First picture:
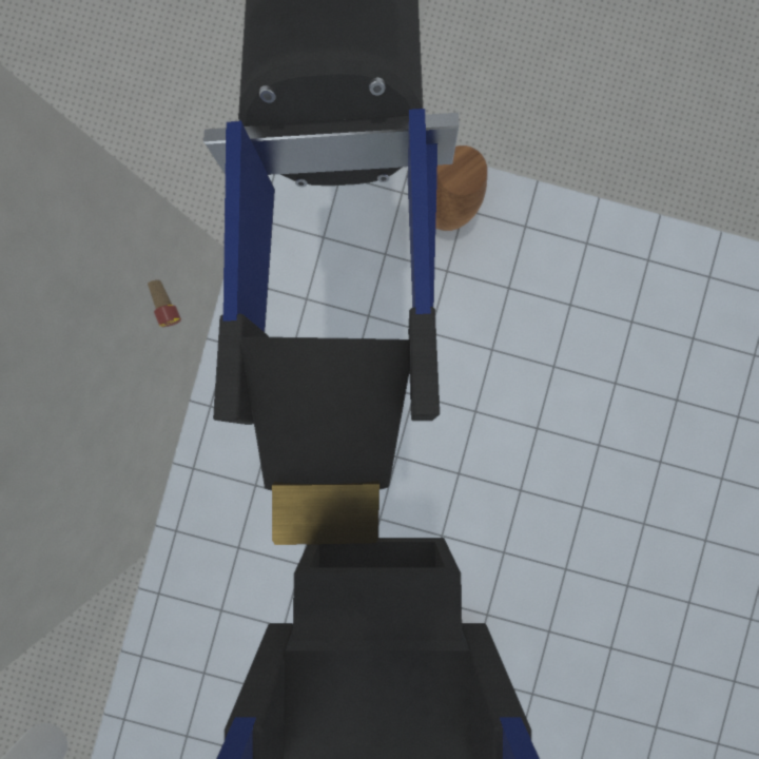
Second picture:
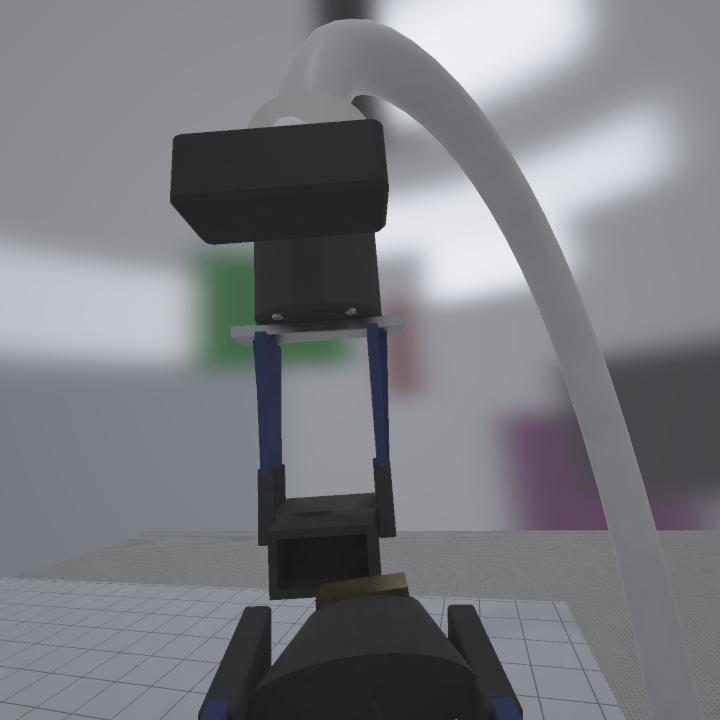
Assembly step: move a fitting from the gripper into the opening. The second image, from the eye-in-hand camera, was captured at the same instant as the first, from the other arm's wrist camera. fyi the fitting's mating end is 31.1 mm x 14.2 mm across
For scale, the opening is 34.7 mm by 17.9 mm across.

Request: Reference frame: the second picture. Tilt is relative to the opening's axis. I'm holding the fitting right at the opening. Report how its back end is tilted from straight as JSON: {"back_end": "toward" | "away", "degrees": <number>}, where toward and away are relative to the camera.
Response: {"back_end": "toward", "degrees": 7}

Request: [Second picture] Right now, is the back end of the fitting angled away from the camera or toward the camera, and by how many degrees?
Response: Toward the camera, 7 degrees

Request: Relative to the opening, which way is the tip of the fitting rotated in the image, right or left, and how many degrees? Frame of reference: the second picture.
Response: Right, 2 degrees

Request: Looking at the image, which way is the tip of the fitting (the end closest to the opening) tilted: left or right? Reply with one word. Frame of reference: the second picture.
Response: right

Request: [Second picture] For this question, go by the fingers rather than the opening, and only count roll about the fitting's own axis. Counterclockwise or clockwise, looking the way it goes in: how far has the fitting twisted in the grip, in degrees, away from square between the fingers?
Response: counterclockwise, 8 degrees

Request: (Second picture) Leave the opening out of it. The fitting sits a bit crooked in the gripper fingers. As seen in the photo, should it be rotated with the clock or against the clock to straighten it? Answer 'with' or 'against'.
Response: with

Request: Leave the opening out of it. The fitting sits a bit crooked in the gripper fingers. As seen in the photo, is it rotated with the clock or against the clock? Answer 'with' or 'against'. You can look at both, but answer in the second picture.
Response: against

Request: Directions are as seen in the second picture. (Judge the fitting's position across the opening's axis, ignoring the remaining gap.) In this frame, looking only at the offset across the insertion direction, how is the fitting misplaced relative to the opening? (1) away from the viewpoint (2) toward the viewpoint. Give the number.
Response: 1

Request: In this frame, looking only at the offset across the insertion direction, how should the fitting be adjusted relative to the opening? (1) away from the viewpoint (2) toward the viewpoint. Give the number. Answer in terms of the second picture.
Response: 2

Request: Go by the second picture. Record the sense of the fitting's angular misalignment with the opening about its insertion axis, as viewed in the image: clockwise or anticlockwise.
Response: anticlockwise

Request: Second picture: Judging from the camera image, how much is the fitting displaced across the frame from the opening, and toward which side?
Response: 17.8 mm toward the right

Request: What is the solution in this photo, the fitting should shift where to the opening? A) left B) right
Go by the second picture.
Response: A

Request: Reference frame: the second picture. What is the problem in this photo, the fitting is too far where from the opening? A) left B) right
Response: B
